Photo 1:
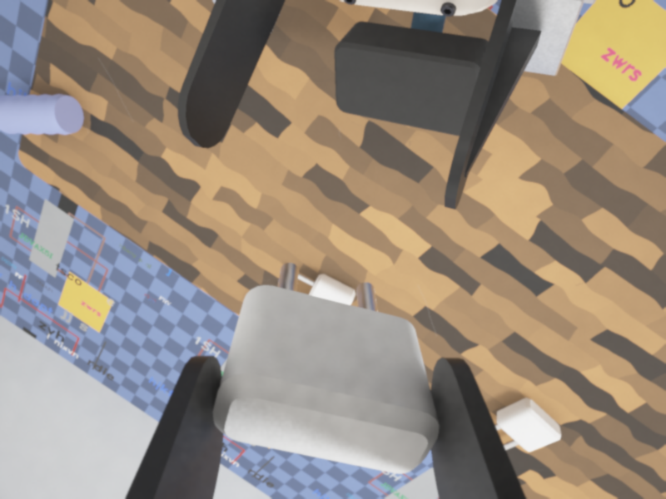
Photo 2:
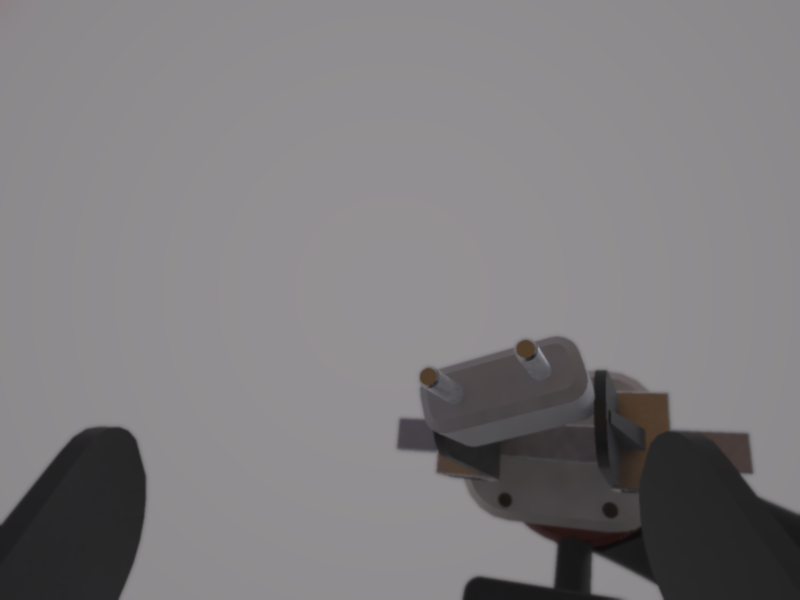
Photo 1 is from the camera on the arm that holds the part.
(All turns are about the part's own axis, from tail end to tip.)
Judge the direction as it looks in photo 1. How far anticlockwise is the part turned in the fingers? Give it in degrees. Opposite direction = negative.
-16

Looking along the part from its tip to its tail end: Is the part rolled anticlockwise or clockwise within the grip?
anticlockwise

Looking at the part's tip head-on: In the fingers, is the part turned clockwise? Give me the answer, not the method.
no

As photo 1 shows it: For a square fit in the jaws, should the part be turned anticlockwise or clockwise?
anticlockwise

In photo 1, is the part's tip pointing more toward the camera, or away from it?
away
